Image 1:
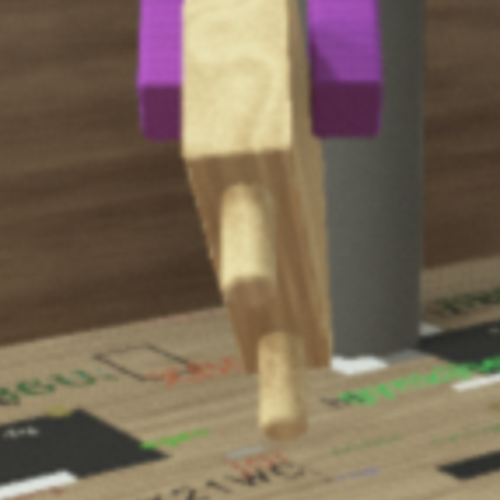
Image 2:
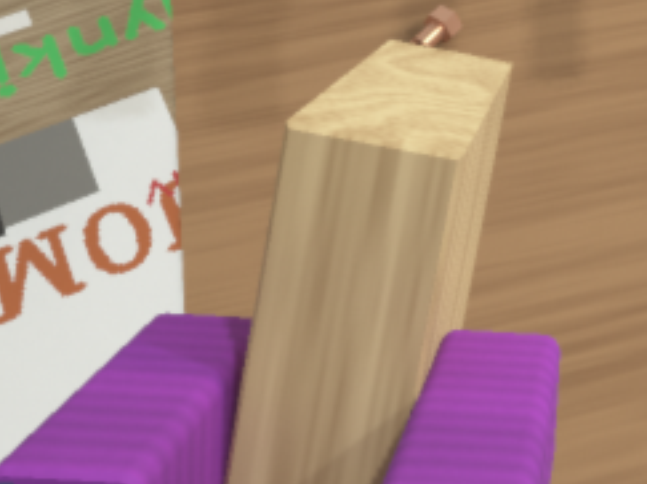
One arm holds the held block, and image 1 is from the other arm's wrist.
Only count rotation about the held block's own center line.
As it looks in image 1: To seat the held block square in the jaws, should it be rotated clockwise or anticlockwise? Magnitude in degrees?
clockwise, 8°

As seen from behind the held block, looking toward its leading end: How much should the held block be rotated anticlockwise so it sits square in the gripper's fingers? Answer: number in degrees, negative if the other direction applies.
8
